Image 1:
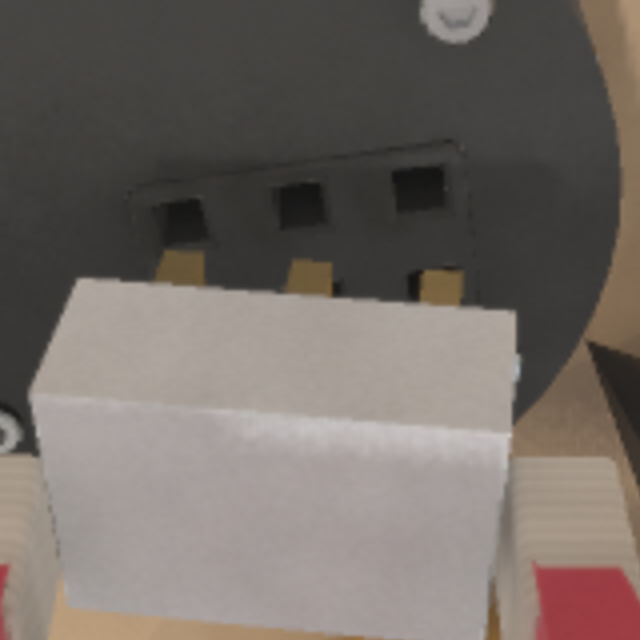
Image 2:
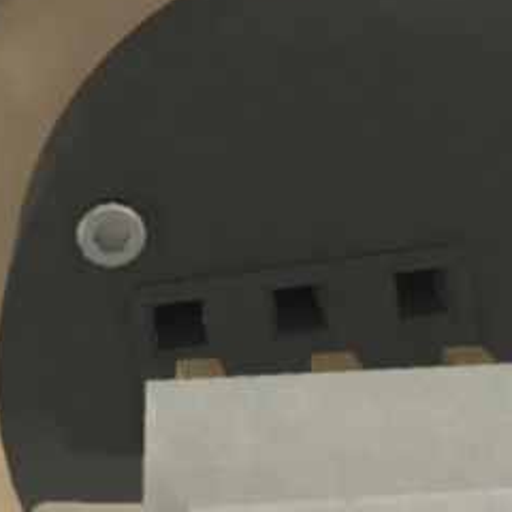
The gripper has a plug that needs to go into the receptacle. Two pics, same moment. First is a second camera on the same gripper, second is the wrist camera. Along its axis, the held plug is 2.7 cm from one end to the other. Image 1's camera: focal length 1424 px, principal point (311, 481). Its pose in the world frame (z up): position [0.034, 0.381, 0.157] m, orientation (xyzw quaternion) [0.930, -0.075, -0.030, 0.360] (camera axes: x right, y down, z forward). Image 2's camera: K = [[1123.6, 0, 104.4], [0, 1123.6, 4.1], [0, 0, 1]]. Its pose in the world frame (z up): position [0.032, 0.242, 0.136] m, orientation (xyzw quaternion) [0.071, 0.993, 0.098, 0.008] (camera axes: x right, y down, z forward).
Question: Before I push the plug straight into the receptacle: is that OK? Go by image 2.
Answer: No. Swing the plug's back end 7° left, pivoting on its leading end. Twist it 9° counterclockwise, as seen from its back end. Then slide it straight in.
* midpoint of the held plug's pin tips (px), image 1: (312, 328)
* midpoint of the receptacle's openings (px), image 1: (308, 260)
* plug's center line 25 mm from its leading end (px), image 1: (273, 509)
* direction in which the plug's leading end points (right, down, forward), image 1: [0.13, -0.68, 0.72]
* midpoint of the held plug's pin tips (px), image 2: (327, 434)
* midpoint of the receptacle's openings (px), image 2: (308, 368)
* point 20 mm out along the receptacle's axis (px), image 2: (351, 493)
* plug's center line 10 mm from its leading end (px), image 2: (366, 503)
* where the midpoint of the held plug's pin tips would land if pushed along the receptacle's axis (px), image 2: (304, 367)
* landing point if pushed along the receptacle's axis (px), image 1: (312, 261)
